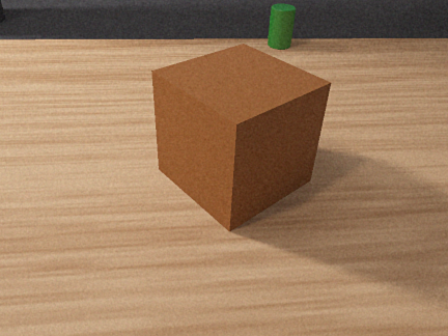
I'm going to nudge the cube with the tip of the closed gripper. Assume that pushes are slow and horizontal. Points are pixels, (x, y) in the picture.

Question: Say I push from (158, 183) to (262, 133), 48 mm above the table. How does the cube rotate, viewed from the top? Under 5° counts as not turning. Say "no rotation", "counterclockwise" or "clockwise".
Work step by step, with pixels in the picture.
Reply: In the picture, it goes mostly right.
The center of mass is at (237, 129). Projected to the push's height, it's at (239, 101).
The push's line passes below the center of mass.
Pushing right, below the center of mass, turns it counterclockwise.
Answer: counterclockwise
